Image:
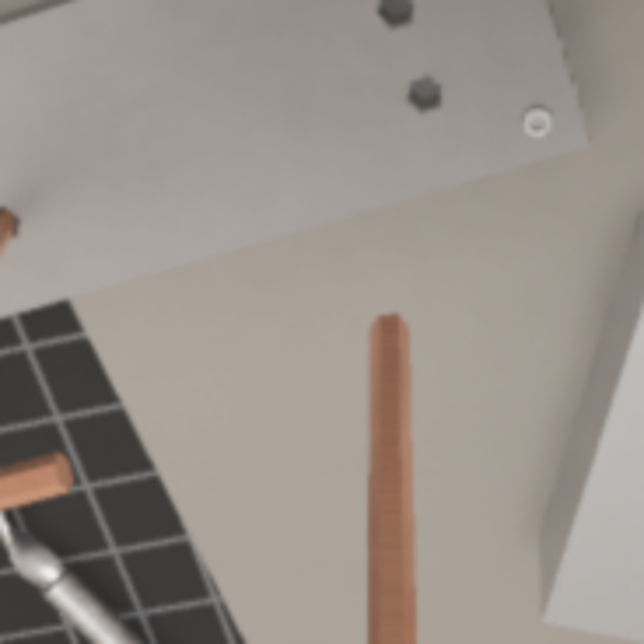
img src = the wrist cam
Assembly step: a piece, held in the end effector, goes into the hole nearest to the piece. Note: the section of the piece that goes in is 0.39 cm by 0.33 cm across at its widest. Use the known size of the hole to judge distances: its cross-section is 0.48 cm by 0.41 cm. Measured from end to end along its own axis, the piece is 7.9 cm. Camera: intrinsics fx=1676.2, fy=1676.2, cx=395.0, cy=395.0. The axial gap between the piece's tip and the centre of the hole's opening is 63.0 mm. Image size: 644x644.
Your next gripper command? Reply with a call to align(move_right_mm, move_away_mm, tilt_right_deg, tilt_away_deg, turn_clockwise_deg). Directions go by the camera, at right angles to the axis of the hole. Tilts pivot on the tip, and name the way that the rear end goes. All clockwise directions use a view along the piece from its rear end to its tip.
align(1.2, 0.8, -4, -9, -19)

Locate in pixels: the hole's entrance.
(425, 95)

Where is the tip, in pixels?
(389, 326)

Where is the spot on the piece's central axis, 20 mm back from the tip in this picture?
(390, 468)

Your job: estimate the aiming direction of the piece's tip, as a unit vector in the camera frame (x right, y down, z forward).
[-0.01, -0.65, 0.76]

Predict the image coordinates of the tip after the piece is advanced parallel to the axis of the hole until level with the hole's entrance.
(416, 88)

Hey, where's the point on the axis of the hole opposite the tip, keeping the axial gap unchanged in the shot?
(401, 334)

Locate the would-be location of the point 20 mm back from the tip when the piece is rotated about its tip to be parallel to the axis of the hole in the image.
(376, 439)
